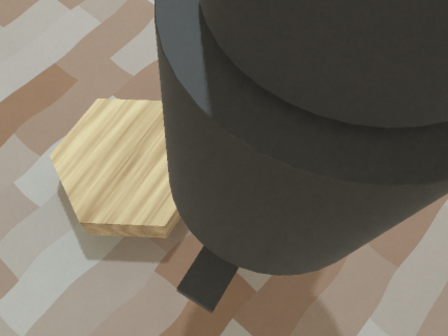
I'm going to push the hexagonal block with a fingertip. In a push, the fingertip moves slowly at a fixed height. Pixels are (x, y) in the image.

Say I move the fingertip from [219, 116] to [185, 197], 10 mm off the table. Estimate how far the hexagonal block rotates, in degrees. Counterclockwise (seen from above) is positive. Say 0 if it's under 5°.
-31
